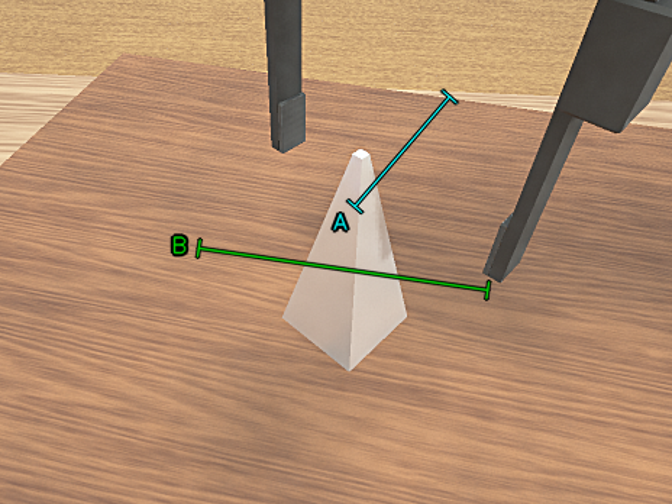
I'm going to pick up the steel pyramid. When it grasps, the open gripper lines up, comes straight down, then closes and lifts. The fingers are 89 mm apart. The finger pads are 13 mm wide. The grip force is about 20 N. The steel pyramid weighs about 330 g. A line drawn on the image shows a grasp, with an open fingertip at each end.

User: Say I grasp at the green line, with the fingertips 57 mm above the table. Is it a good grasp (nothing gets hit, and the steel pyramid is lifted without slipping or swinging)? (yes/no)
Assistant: no
